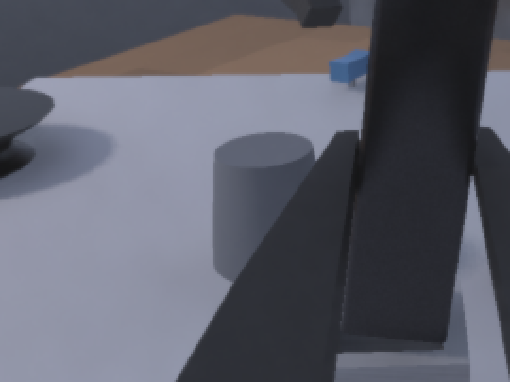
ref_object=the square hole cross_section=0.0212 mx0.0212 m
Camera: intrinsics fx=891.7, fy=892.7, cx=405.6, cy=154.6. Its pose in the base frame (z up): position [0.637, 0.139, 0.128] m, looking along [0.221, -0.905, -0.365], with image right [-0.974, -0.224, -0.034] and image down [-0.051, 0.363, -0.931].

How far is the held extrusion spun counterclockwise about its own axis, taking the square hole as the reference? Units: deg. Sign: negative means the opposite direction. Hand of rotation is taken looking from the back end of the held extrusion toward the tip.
-1
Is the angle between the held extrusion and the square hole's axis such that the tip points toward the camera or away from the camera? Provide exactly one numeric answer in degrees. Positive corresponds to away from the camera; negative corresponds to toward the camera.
0
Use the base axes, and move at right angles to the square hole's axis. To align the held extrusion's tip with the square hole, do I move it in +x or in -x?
+x
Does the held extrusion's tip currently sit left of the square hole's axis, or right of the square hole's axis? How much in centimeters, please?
Right, 0.15 cm
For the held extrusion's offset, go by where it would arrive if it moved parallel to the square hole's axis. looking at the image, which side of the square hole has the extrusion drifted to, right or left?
right
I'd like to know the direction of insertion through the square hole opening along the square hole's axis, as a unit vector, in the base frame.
[0.00, 0.00, -1.00]
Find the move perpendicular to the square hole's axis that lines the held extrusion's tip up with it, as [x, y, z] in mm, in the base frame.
[1.2, 1.2, 0.0]
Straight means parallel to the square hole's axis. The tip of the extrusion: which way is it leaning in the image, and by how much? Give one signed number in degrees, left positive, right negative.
9°
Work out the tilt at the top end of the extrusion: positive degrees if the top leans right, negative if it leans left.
+9°
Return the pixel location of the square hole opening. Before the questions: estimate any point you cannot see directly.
(387, 320)
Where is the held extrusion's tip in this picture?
(394, 310)
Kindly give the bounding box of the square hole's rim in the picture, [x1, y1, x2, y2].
[329, 291, 443, 353]
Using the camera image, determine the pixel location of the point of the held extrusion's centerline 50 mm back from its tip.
(425, 65)
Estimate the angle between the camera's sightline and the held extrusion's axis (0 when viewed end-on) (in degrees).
59°
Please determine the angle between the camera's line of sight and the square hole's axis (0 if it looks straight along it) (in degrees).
58°
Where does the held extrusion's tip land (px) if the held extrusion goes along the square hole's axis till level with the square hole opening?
(394, 318)
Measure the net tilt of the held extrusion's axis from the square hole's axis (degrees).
9°
